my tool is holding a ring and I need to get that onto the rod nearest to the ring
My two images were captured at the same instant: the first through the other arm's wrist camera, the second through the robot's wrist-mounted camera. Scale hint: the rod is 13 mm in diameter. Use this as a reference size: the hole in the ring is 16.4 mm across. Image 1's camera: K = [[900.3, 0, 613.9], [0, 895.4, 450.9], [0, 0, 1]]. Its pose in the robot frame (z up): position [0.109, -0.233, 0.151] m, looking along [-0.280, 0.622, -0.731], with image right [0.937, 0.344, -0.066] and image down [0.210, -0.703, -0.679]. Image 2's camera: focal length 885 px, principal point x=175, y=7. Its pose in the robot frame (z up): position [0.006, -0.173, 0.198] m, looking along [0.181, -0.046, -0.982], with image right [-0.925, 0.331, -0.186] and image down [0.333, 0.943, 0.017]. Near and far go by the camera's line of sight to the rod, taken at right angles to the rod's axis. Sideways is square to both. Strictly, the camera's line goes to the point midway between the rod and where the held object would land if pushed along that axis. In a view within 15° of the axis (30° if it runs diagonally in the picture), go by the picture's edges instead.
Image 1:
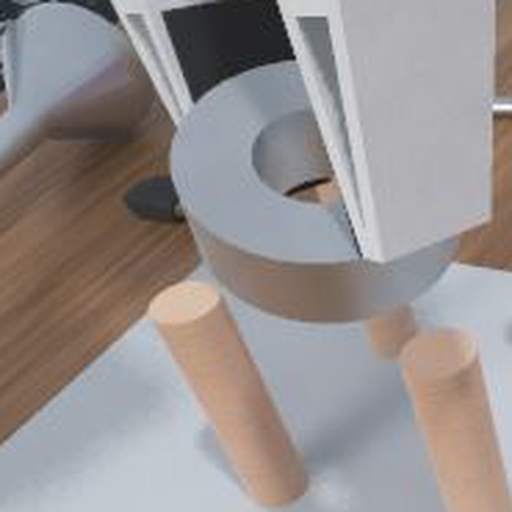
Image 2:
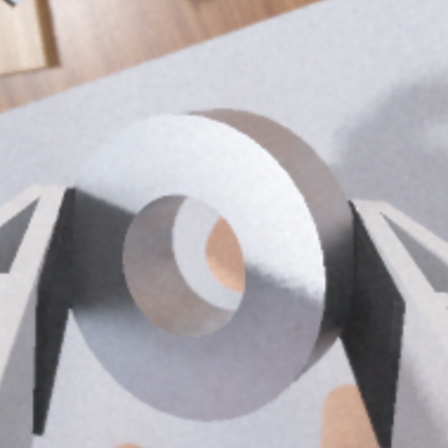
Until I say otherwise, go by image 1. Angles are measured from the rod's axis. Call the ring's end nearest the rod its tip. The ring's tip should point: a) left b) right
b

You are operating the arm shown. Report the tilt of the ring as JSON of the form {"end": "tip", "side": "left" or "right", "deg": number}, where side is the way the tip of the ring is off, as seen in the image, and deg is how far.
{"end": "tip", "side": "left", "deg": 7}

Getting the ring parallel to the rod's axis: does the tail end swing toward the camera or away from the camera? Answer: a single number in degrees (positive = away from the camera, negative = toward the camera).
18

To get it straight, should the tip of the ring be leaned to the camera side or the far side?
Lean it 18° to the camera side.

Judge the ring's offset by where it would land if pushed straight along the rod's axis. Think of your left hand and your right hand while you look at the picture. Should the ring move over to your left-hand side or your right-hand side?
It should move over to the right-hand side.

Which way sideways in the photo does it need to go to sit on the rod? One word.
right

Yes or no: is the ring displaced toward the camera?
Yes

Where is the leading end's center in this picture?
x=332, y=221

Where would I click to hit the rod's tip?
x=437, y=352

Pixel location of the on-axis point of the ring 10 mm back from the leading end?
x=322, y=167

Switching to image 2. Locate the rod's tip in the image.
x=244, y=253

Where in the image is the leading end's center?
x=228, y=244

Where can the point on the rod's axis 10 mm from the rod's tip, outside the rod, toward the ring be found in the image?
x=237, y=272

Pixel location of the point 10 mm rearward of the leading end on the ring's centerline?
x=191, y=261

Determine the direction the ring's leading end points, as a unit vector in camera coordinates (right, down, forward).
[0.49, 0.04, 0.87]

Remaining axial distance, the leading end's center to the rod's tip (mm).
30.4 mm

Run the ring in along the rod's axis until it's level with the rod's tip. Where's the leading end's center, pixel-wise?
x=252, y=192

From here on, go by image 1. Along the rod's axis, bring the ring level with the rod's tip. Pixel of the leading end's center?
x=387, y=383

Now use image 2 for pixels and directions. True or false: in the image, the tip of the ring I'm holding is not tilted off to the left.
True

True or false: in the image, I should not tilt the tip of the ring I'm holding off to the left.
False
